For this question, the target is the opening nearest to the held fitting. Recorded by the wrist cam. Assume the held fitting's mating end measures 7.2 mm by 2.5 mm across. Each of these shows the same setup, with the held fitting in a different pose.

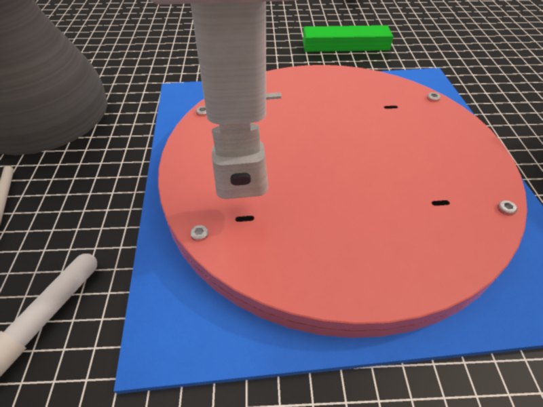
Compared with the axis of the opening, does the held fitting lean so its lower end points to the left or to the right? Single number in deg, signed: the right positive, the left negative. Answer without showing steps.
1

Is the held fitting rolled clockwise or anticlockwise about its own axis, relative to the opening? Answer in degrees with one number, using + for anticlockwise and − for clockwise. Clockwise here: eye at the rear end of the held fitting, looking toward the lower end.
0

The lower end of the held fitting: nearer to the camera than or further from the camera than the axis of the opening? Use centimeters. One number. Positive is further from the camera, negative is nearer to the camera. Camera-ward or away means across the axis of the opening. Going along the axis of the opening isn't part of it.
0.3

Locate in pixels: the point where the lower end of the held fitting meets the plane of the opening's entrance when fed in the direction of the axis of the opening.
[244, 211]

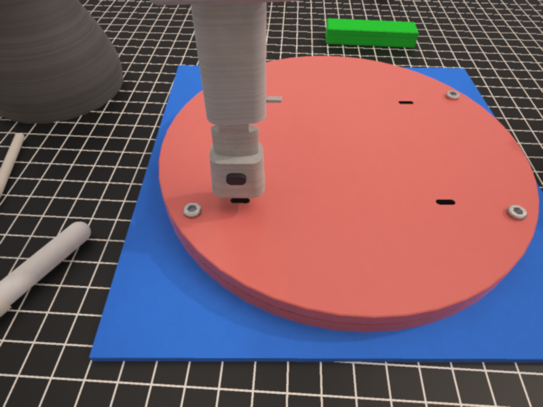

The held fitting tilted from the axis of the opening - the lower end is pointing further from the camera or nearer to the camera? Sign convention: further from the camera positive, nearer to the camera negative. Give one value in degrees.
0

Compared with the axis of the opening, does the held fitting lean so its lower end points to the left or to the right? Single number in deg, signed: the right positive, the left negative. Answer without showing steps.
0

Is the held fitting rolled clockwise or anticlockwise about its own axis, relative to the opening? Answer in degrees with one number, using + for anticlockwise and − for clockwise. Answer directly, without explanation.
0

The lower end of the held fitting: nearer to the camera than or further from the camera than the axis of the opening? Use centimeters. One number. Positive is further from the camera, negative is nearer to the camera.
0.0

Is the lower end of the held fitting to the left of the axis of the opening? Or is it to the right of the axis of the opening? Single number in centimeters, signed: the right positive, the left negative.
0.0

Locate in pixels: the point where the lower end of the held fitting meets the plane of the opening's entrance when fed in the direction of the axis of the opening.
[240, 200]

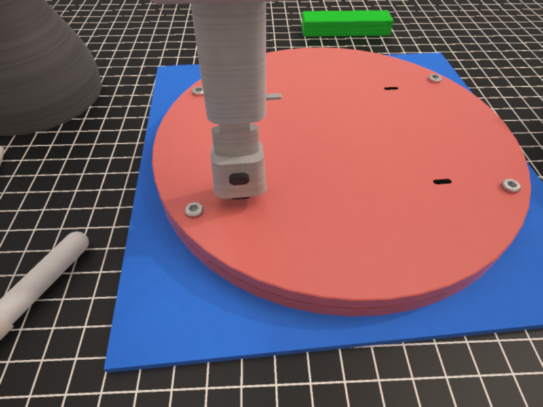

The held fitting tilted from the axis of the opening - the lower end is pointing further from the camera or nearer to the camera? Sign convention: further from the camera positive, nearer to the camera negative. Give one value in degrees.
0

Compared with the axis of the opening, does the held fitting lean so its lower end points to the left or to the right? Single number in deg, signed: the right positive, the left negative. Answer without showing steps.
0

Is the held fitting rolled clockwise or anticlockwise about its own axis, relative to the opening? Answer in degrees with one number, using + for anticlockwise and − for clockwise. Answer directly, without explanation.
0

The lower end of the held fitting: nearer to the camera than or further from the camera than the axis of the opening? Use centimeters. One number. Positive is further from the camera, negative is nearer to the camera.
0.0

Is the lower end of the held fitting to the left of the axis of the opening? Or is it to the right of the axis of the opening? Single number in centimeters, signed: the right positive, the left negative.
0.0

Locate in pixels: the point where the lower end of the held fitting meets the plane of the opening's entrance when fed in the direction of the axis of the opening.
[241, 196]

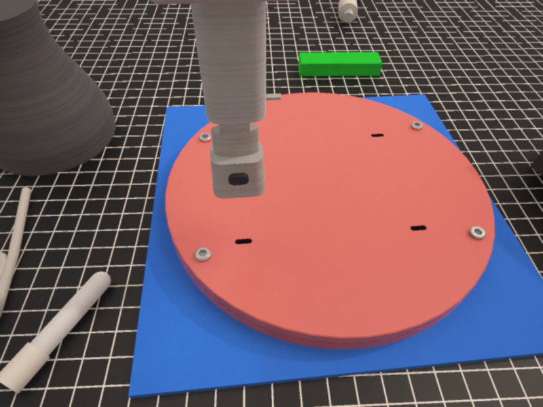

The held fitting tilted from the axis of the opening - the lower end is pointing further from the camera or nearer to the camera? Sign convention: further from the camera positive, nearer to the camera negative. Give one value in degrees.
0

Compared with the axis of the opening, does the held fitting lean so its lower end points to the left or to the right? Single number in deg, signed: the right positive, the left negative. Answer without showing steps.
0

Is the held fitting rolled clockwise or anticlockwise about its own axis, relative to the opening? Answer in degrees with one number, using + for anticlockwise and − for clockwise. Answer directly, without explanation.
0

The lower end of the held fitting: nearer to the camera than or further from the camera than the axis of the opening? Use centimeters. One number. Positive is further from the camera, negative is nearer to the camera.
0.0

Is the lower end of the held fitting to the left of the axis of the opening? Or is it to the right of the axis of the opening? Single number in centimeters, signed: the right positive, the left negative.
0.0

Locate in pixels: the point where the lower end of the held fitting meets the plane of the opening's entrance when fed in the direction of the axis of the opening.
[243, 241]
